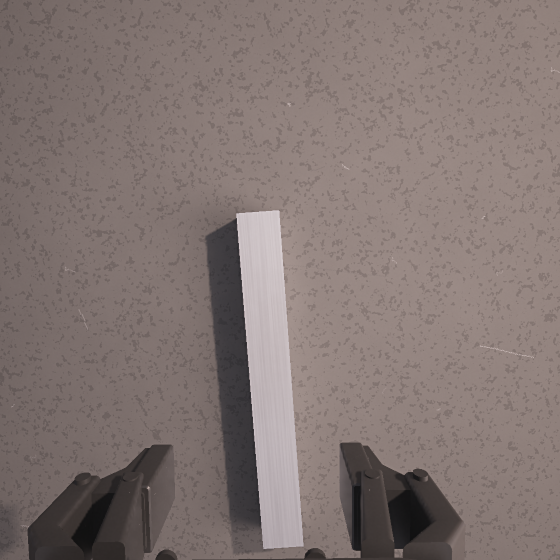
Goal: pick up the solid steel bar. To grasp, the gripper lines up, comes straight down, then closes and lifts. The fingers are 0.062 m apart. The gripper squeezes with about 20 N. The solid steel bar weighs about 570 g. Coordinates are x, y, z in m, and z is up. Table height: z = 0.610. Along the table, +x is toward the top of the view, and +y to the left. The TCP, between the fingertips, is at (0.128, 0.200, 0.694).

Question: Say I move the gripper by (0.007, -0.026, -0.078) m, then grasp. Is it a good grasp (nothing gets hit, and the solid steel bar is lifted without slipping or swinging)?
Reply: No.
